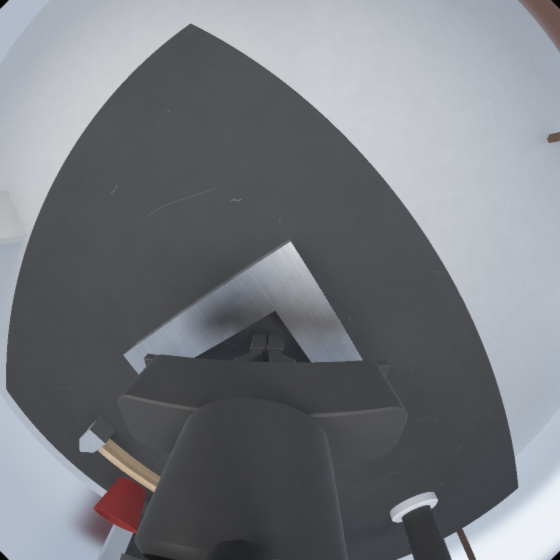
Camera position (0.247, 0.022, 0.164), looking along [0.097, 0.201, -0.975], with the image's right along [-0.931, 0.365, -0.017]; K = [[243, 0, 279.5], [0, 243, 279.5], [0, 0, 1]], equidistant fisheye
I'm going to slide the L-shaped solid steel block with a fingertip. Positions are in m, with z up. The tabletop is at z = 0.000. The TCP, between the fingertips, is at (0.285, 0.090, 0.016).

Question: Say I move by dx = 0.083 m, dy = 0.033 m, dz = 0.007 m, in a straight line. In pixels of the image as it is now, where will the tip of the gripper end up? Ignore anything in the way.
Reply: (190, 406)

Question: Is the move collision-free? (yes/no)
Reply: yes

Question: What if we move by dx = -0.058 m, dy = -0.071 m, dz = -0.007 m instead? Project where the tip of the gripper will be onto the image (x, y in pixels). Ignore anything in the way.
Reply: (311, 210)

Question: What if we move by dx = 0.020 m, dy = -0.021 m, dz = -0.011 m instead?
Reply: (232, 319)

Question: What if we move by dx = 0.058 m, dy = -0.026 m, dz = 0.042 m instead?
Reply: (155, 363)
